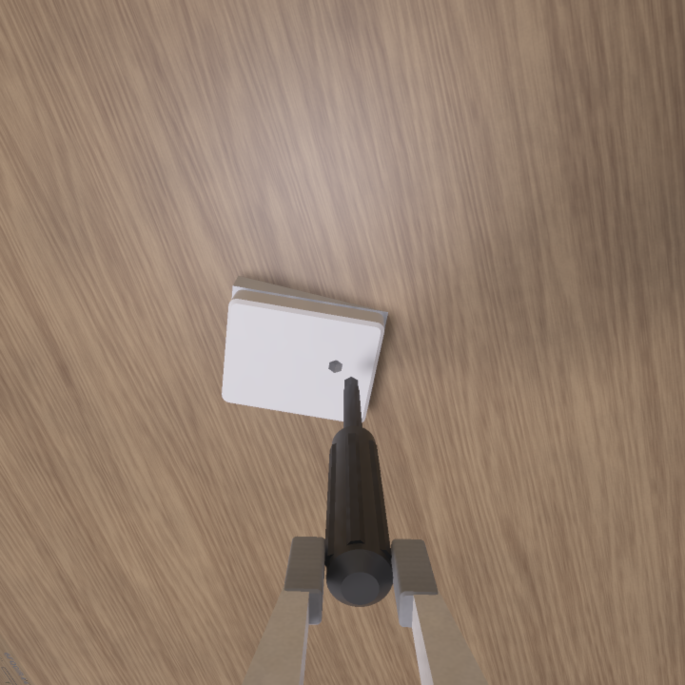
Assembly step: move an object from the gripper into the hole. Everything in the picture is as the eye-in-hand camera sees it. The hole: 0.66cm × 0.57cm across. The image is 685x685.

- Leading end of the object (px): [351, 383]
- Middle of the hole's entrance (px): [335, 366]
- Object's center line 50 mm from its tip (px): [353, 434]
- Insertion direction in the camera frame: [0.06, -0.45, 0.89]
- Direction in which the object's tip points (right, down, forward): [0.01, -0.26, 0.97]
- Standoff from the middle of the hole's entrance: 12.1 mm
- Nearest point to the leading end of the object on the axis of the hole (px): [333, 380]
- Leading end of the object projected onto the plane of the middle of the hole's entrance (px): [352, 368]
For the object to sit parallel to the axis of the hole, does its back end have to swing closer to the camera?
No
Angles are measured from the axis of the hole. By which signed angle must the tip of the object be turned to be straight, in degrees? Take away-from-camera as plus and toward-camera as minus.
-12°
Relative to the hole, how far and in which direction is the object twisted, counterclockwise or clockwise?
It's twisted 8° counterclockwise.
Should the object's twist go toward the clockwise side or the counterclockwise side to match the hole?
clockwise
